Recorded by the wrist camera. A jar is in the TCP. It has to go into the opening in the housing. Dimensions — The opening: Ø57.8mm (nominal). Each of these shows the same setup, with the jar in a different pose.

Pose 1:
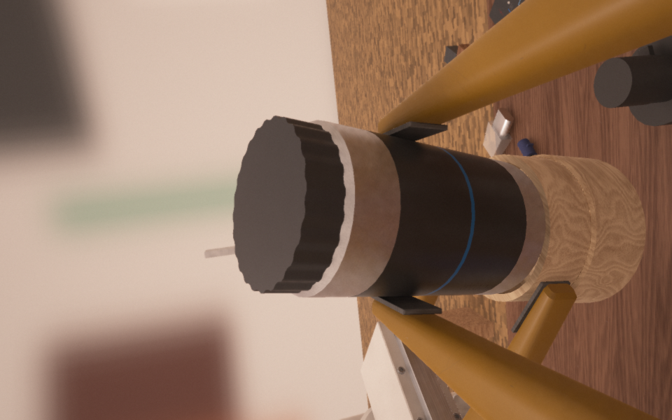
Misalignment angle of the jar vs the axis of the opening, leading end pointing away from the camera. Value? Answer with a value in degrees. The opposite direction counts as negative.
15.3
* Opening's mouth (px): x=495, y=227
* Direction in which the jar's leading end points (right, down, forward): [0.84, 0.09, 0.53]
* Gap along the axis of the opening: 8.4 mm

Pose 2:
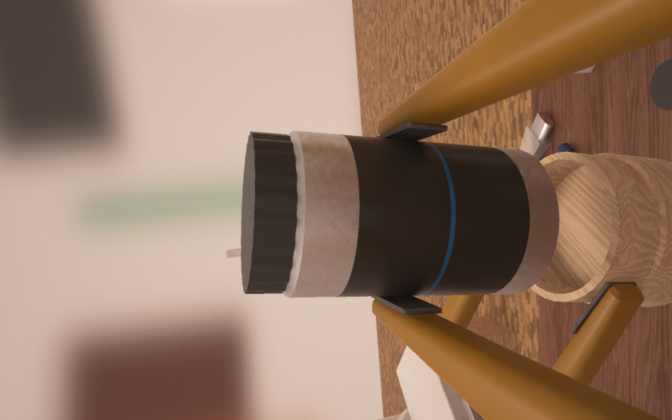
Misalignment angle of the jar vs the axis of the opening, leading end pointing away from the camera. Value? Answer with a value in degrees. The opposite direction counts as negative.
0.9
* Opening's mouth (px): x=555, y=226
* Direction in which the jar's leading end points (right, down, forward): [0.96, 0.04, 0.27]
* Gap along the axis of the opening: 29.8 mm
